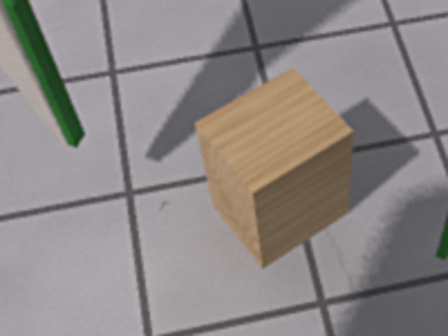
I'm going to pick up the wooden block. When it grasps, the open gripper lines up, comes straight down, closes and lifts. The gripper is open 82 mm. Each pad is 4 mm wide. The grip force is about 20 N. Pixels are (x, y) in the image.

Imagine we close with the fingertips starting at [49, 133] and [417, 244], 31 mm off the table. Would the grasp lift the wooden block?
No
